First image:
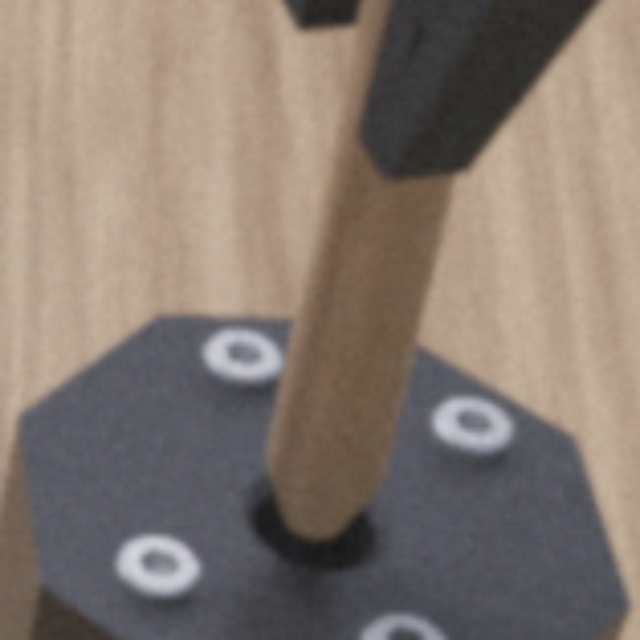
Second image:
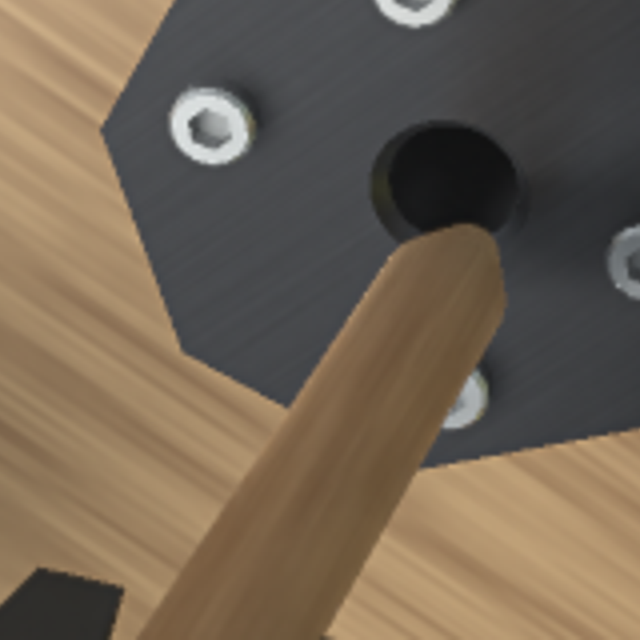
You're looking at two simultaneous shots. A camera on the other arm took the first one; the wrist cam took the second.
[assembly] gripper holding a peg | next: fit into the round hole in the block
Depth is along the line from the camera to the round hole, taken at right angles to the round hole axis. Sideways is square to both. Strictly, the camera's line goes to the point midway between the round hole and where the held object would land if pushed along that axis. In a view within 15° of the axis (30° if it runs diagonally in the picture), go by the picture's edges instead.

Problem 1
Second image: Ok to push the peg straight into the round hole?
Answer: No. Tilt the peg's back end 5° to the right, pivoting on its tip. Shift the peg 2.8 mm to the left and 1.8 mm toward the viewer. Then guide it straight in.
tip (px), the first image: [312, 519]
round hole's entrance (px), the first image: [318, 518]
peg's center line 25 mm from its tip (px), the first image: [378, 230]
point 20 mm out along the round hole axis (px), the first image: [377, 309]
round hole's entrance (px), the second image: [449, 192]
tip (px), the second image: [468, 251]
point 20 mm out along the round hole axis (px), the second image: [363, 377]
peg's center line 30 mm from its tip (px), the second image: [288, 546]
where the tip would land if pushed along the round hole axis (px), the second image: [478, 229]
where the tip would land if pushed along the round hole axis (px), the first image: [305, 546]

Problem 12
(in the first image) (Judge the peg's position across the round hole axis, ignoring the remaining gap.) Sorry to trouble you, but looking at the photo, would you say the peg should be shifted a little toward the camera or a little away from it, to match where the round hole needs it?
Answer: away

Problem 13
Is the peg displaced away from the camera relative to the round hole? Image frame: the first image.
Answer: No
